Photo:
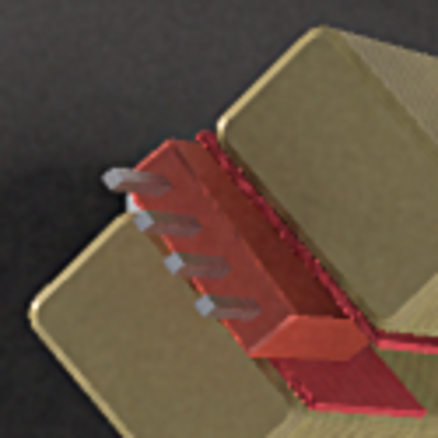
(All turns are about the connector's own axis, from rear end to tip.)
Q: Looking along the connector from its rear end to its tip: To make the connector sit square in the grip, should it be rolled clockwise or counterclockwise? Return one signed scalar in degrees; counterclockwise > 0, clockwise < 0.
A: -5
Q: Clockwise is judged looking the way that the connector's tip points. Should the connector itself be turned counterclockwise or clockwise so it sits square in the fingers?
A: Clockwise
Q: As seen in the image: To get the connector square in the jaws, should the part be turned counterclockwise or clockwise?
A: Counterclockwise
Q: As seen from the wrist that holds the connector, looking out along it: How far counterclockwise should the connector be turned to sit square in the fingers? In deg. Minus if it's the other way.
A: -5
